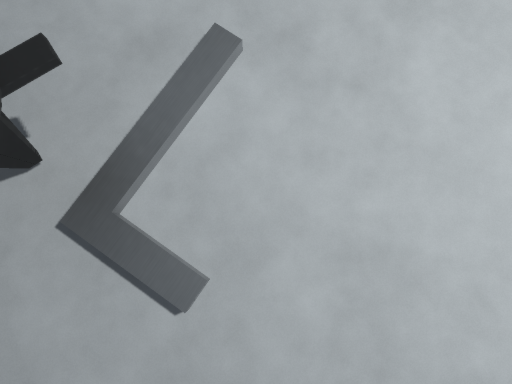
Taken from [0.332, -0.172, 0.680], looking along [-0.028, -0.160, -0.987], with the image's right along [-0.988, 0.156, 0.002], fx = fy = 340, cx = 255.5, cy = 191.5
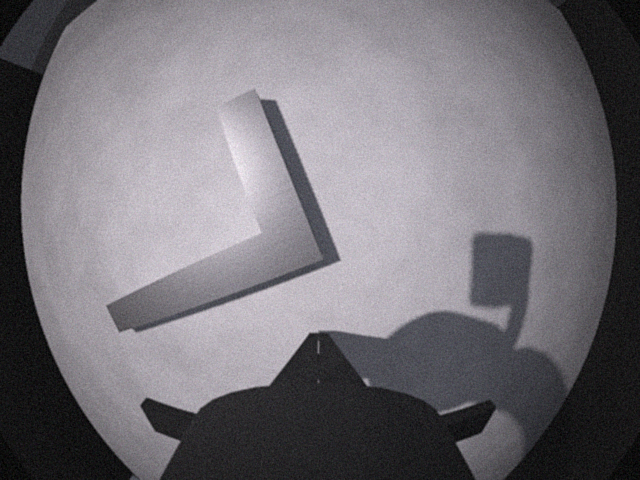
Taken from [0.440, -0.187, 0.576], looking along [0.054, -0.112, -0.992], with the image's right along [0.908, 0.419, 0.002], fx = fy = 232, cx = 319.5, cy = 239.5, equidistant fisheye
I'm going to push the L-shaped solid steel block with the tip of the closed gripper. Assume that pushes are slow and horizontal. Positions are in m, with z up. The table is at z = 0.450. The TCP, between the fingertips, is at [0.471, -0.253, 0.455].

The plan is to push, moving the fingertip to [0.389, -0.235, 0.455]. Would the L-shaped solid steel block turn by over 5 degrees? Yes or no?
No

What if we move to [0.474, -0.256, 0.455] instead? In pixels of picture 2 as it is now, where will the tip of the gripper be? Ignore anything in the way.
[321, 343]
